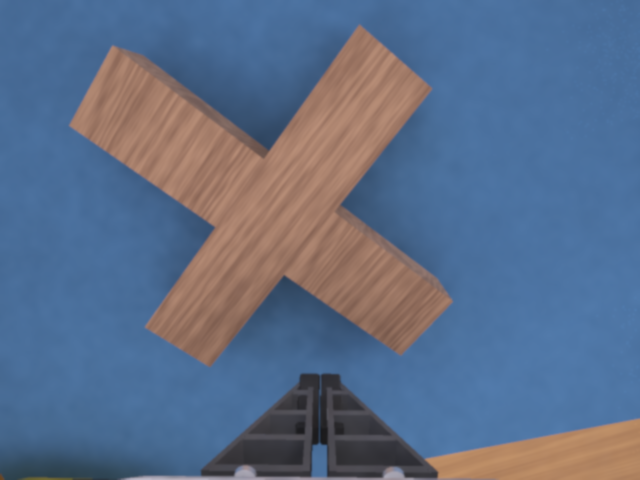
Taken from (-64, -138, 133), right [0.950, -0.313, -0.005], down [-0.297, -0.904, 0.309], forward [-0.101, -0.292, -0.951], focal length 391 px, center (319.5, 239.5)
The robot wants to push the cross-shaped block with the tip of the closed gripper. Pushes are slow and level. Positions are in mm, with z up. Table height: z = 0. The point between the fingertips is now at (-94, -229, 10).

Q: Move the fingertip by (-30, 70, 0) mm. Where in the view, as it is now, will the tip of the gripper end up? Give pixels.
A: (165, 236)

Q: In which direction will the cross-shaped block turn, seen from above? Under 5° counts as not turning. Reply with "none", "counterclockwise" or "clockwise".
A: clockwise

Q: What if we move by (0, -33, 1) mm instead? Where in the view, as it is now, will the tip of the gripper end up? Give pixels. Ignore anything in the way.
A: (346, 449)
